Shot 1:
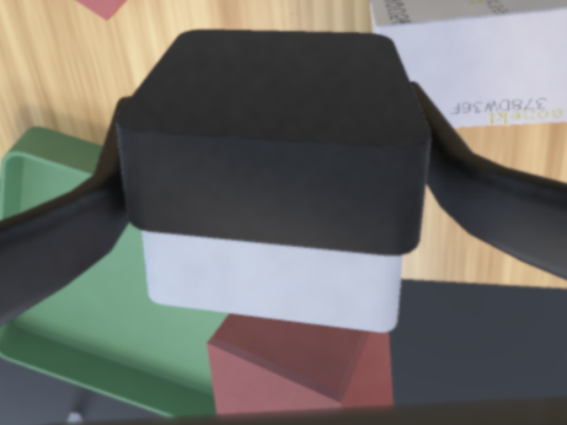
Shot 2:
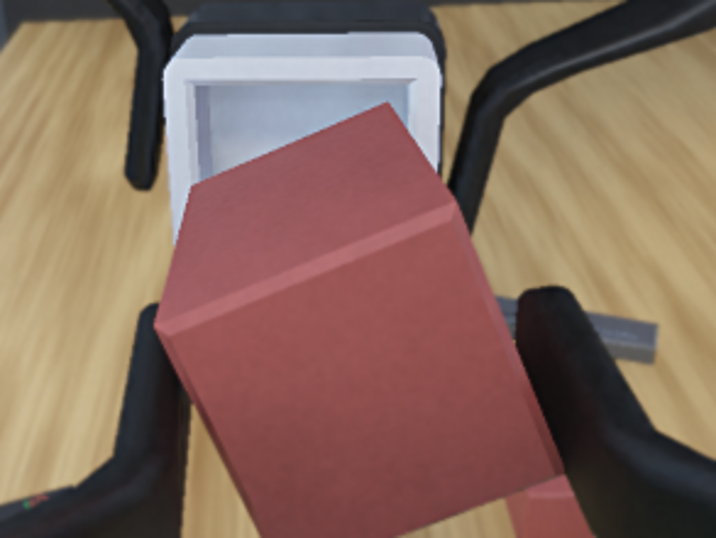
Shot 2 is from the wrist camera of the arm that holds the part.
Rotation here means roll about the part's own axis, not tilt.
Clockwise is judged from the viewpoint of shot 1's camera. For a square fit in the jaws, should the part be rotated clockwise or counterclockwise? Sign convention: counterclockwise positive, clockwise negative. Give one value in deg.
+21
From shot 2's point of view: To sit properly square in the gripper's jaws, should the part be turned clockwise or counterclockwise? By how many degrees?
clockwise, 21 degrees
